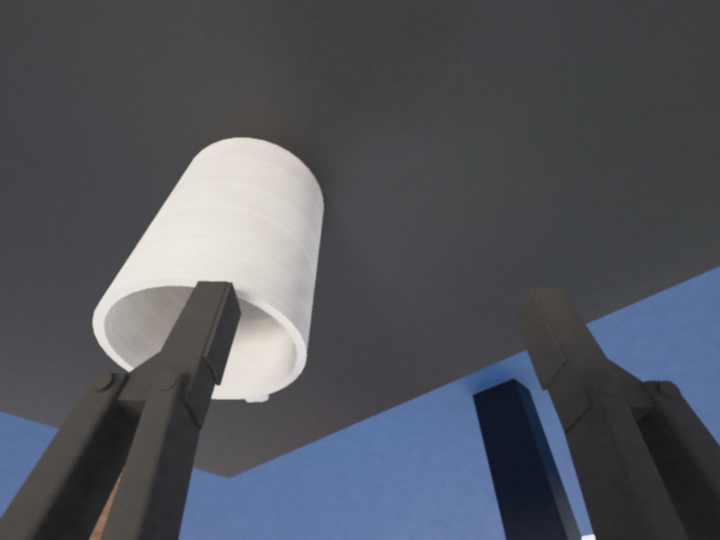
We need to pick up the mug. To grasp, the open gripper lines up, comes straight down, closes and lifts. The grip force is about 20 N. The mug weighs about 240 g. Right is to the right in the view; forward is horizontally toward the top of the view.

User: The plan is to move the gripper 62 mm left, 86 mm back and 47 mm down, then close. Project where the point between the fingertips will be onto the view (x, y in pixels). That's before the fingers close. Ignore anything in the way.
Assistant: [264, 340]

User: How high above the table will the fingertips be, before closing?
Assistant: 57 mm

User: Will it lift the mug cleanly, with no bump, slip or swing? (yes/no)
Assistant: yes

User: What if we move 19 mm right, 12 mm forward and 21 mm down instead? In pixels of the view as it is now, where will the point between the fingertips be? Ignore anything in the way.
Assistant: [433, 231]

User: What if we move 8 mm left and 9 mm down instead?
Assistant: [357, 281]

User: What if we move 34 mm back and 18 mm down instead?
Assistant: [376, 322]

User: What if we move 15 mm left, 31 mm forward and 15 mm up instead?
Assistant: [326, 259]

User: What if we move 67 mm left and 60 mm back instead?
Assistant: [222, 392]

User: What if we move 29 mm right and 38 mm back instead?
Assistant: [449, 364]

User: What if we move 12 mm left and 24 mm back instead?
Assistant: [346, 343]

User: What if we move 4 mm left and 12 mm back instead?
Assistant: [369, 323]
